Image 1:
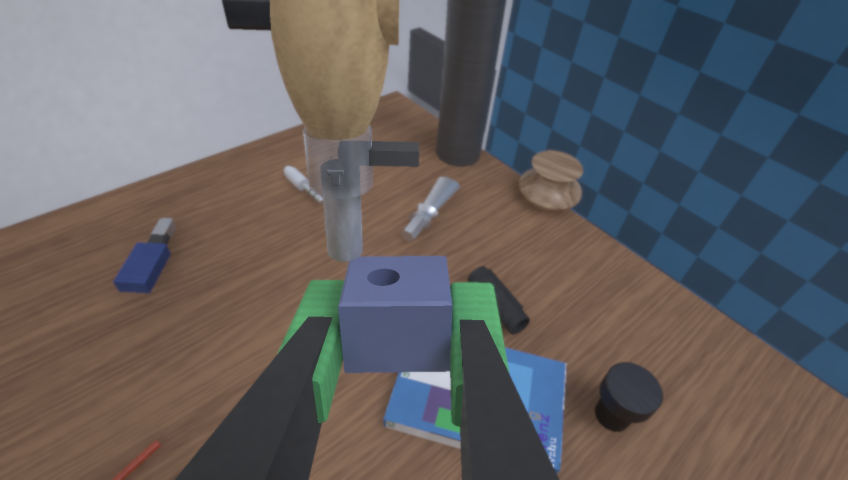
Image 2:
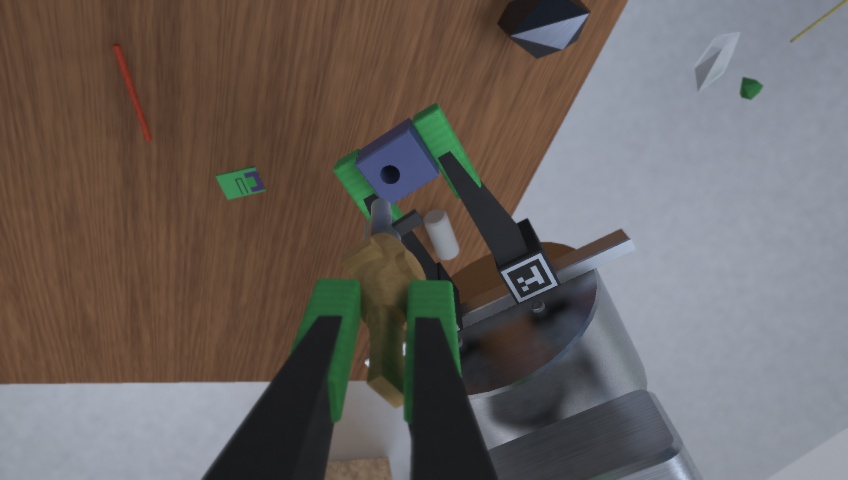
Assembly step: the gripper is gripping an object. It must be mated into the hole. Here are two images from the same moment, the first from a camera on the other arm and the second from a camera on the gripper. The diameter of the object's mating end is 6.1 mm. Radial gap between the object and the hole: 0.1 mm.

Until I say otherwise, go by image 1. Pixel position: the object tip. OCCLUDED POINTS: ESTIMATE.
(345, 251)

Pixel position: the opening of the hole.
(383, 277)

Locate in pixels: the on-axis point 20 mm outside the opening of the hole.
(379, 179)

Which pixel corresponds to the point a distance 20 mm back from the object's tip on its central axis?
(338, 145)

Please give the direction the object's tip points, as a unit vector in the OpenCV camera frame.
[-0.04, 0.83, 0.56]

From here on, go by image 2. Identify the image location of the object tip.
(381, 206)

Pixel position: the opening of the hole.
(390, 174)

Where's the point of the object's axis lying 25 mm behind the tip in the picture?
(382, 251)

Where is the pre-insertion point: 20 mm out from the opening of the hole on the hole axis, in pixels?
(385, 199)

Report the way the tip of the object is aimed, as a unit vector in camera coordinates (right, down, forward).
[-0.10, -0.53, 0.84]

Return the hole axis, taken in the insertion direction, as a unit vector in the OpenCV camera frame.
[0.00, -0.46, 0.89]

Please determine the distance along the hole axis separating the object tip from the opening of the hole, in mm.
8.2

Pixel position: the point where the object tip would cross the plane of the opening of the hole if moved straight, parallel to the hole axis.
(383, 196)

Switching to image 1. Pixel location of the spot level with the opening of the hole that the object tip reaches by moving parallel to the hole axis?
(348, 290)

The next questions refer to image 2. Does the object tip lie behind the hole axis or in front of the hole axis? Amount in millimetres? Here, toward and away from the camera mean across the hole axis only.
7.8 mm behind

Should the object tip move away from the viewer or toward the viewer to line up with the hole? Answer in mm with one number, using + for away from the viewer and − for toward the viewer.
-7.8

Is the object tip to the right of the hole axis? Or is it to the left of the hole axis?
left

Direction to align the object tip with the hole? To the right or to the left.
right

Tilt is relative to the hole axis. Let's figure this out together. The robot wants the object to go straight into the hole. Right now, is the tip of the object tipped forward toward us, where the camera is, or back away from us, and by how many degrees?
Forward toward us, 3 degrees.
